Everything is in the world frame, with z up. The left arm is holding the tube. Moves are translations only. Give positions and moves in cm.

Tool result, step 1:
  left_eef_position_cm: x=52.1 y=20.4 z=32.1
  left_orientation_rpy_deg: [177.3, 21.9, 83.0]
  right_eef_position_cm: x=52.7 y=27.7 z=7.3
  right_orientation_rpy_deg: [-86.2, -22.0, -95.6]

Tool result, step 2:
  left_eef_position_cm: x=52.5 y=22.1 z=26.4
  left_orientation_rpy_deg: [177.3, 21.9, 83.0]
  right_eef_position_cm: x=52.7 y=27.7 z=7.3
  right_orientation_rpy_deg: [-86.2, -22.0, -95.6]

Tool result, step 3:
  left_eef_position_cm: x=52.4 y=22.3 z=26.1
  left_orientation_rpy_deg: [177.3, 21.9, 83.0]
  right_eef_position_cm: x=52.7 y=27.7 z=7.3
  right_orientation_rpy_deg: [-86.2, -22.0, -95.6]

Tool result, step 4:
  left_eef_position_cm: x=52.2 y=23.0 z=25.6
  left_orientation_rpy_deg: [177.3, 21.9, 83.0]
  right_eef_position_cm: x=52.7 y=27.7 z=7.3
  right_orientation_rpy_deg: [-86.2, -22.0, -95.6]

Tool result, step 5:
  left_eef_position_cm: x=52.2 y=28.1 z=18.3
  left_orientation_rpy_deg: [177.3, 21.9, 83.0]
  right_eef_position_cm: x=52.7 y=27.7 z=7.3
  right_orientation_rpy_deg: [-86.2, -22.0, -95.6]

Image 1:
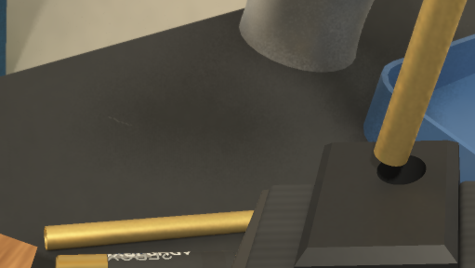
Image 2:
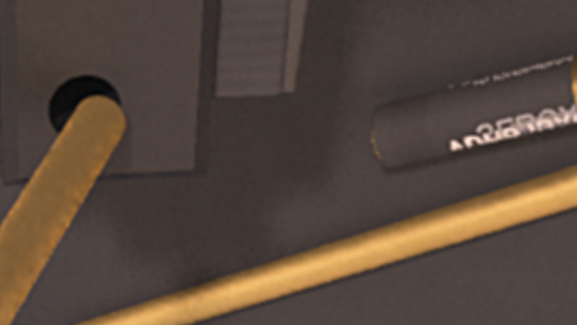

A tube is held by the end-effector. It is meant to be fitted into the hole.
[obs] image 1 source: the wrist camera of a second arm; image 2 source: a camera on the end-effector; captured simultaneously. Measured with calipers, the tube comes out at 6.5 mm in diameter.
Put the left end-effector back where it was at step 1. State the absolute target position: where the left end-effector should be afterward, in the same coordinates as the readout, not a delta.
x=52.1 y=20.4 z=32.1
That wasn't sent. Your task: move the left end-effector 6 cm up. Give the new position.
x=52.2 y=28.1 z=24.3
